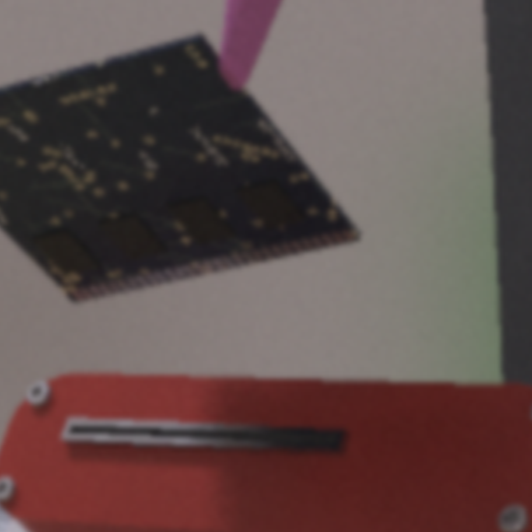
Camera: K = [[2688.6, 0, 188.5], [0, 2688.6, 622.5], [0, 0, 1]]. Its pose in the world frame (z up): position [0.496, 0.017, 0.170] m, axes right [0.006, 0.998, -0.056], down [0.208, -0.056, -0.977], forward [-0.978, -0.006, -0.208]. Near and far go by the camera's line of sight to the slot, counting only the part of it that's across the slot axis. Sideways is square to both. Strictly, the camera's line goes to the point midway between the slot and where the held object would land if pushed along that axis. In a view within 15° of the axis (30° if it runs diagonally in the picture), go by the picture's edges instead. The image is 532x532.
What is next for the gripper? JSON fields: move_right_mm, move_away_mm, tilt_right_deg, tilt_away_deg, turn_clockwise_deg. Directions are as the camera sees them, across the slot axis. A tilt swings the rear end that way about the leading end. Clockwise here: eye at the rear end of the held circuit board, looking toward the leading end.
{"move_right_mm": -22.5, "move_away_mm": -8.8, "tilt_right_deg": 0, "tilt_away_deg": 0, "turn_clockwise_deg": 13}

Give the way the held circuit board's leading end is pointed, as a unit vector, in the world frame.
[-0.65, 0.45, -0.61]

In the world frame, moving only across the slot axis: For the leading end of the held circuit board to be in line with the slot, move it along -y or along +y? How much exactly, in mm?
-y, 13.3 mm

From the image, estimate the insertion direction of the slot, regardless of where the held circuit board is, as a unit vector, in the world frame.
[-0.65, 0.45, -0.61]

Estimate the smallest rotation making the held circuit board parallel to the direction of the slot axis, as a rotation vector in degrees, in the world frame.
[0, 0, 0]
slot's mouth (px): [198, 434]
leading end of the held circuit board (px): [214, 269]
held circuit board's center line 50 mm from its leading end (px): [71, 109]
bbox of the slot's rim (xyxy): [71, 424, 334, 444]
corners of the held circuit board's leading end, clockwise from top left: [80, 295], [357, 234], [356, 242], [78, 303]
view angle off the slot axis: 43°
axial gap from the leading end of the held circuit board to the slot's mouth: 19.4 mm
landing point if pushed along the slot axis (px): [263, 325]
